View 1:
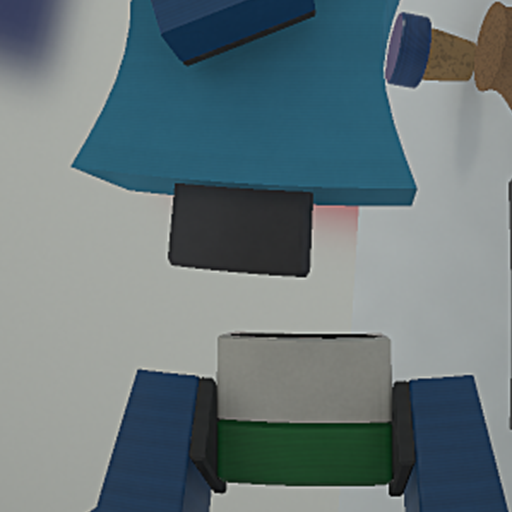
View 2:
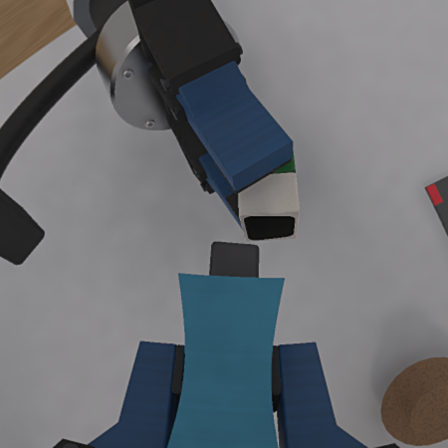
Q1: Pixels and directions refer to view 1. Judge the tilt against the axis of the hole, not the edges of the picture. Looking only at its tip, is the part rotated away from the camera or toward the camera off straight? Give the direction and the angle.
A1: Away from the camera, 3°

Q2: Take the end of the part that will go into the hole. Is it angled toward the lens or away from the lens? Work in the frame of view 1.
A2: Away from the lens

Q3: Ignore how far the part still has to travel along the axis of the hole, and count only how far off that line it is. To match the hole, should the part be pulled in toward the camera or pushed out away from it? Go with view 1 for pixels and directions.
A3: Pushed out

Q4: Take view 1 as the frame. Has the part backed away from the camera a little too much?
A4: No

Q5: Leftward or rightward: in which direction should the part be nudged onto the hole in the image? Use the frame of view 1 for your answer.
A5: Rightward

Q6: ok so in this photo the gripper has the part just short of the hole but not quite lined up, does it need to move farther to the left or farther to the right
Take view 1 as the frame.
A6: farther to the right

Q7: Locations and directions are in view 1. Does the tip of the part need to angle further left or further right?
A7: Further right

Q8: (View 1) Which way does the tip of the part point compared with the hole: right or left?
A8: Left
